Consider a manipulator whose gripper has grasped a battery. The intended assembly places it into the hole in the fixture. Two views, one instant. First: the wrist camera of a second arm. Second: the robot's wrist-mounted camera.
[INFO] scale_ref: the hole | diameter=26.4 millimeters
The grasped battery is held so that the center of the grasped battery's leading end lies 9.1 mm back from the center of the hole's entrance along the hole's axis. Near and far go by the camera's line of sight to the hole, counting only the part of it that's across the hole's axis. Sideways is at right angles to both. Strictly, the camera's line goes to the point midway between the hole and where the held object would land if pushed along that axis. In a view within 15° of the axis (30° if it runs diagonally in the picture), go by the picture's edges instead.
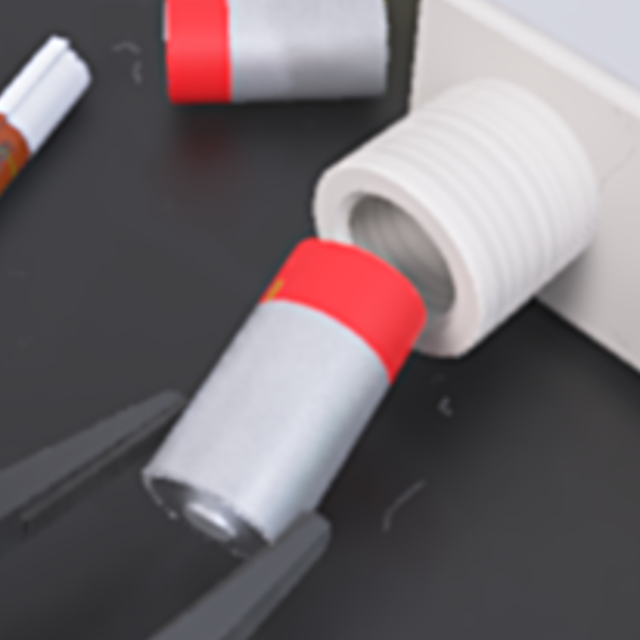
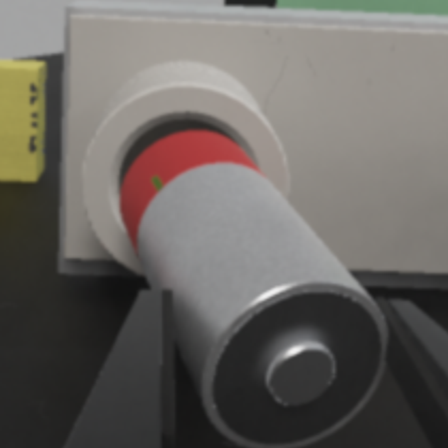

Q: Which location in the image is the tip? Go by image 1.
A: [360, 287]
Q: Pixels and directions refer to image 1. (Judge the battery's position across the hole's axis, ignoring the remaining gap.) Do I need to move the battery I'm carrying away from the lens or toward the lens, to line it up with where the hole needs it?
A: I need to move it away from the lens.
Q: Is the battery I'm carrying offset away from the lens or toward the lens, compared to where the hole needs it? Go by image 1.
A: It's offset toward the lens.
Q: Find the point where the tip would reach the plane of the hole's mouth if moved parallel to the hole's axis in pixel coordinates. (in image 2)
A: [186, 181]
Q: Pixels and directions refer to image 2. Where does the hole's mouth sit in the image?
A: [185, 187]
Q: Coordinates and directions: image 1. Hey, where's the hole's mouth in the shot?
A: [394, 263]
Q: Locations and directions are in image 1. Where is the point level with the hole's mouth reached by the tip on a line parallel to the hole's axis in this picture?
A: [395, 260]
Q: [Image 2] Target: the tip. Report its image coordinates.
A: [188, 195]
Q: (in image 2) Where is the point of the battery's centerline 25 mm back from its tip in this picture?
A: [233, 267]
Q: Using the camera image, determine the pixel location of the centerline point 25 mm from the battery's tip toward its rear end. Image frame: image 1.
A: [289, 398]
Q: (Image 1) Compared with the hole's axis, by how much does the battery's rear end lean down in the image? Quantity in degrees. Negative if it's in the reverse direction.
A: +18
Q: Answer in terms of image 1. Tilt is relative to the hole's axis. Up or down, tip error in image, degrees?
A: Up 18°
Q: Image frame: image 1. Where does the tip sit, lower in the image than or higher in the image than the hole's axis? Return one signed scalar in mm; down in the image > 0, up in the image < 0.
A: -0.3
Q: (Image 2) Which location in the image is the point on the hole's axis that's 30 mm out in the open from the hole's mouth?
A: [189, 240]
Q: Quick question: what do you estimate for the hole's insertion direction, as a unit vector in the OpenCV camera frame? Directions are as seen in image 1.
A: [0.71, -0.44, 0.55]
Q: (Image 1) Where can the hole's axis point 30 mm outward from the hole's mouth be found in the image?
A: [272, 354]
